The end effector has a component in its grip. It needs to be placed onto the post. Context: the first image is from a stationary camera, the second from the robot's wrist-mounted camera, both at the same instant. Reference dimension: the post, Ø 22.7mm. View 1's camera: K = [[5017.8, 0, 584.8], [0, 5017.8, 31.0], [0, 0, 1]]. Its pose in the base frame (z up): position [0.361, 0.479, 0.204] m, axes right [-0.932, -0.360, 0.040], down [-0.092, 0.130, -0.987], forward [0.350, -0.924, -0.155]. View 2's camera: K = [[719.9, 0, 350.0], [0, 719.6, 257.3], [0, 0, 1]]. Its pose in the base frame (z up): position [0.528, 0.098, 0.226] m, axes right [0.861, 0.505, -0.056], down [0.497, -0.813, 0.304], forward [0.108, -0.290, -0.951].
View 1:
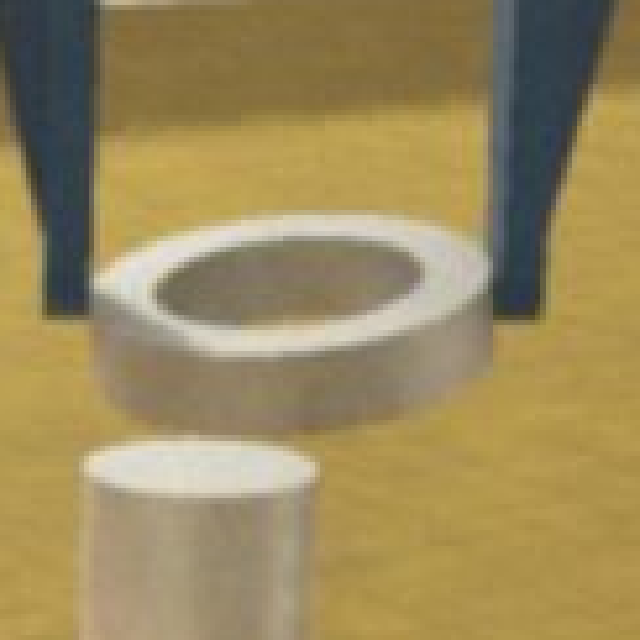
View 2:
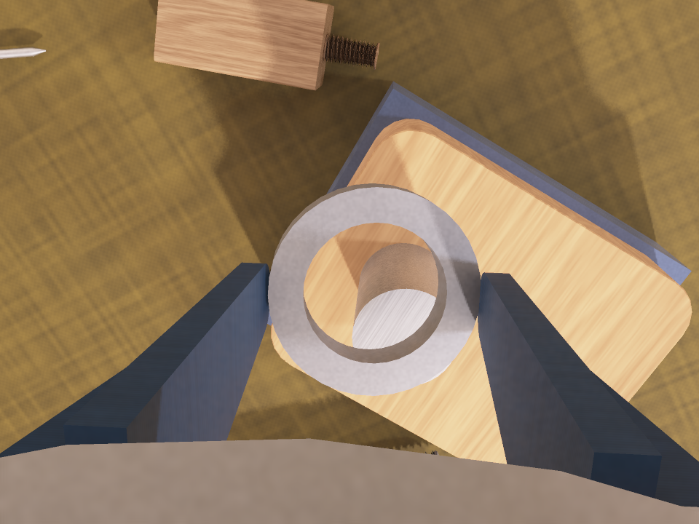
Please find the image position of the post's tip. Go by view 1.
(200, 466)
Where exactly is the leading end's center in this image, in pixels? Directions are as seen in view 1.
(295, 363)
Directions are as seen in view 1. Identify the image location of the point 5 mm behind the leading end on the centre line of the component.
(291, 314)
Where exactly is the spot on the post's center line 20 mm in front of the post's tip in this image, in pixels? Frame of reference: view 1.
(206, 266)
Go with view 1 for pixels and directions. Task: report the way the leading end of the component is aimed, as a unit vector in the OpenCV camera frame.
[0.06, 0.95, 0.29]
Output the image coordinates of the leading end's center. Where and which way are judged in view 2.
(371, 284)
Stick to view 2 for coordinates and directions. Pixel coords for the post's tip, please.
(405, 338)
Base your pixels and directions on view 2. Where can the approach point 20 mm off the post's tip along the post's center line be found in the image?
(406, 382)
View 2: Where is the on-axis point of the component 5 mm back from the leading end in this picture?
(373, 290)
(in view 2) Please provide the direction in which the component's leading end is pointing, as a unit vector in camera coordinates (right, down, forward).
[-0.07, -0.18, 0.98]
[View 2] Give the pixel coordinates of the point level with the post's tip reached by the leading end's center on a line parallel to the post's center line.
(373, 260)
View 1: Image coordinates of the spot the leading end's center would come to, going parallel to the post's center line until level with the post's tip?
(291, 511)
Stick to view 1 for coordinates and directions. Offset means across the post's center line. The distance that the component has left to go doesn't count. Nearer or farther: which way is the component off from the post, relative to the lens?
Nearer
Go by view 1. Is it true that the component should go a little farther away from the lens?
Yes
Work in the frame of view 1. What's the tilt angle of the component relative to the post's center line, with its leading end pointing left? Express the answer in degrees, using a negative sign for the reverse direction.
-6.4
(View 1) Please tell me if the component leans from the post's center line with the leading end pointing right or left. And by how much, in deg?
6.4° right
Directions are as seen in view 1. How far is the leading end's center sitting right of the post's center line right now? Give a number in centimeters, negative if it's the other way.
+0.88
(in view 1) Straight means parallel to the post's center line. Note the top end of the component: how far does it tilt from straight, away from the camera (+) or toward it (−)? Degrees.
-7.8°
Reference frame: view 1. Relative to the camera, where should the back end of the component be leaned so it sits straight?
Away from the camera
